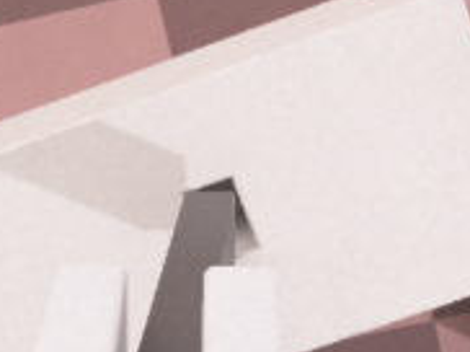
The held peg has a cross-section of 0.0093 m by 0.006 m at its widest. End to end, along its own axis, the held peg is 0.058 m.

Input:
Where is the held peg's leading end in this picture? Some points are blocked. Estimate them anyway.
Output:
[210, 226]

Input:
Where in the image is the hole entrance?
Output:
[220, 221]

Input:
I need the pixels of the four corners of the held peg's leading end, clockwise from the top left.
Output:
[189, 193], [231, 194], [230, 259], [189, 257]

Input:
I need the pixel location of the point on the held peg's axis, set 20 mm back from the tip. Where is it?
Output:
[195, 290]

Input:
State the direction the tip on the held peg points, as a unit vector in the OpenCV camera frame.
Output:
[0.10, -0.22, 0.97]

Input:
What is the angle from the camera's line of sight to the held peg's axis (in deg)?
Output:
21

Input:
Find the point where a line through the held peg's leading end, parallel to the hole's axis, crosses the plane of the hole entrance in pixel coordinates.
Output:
[211, 215]

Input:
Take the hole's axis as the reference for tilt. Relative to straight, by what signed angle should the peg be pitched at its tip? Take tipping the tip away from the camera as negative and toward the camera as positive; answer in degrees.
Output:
-2°

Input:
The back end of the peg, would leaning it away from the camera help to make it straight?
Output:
No

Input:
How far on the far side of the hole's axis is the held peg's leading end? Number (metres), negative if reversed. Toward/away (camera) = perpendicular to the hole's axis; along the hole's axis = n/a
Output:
-0.0007

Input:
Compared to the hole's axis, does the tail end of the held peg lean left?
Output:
Yes

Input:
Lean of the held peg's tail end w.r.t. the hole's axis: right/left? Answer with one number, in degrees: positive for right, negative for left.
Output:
-3

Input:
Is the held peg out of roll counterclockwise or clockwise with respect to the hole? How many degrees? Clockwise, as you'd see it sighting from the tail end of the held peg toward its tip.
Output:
21° clockwise

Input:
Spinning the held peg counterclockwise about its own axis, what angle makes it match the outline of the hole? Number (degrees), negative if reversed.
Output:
21
